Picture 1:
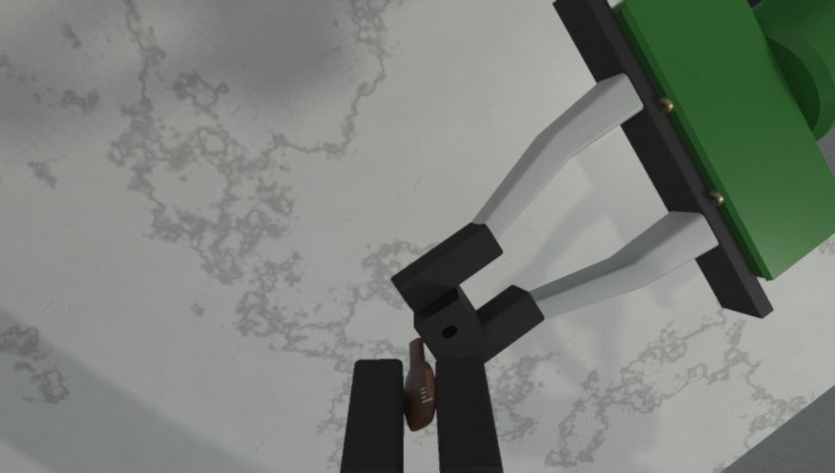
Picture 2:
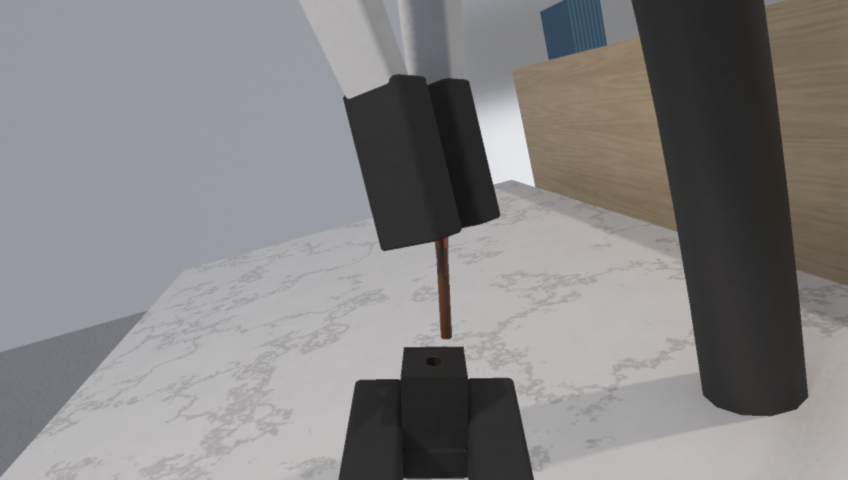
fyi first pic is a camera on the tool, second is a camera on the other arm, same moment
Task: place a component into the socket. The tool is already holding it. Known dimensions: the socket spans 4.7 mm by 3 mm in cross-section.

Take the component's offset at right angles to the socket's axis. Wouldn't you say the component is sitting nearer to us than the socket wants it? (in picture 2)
No
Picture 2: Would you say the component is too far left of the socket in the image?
No
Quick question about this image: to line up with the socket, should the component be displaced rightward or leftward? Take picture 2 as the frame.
It should be displaced leftward.
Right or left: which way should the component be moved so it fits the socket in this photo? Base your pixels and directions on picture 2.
left
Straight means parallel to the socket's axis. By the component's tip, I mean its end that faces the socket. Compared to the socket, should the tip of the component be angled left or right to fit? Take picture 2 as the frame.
Left.
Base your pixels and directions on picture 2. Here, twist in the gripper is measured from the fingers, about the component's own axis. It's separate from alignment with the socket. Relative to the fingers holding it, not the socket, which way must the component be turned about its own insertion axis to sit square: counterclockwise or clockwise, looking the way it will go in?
Clockwise
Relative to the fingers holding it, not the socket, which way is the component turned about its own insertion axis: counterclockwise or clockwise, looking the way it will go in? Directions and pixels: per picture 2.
Counterclockwise
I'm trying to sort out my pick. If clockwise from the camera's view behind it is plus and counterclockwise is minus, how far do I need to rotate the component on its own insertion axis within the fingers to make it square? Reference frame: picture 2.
31°
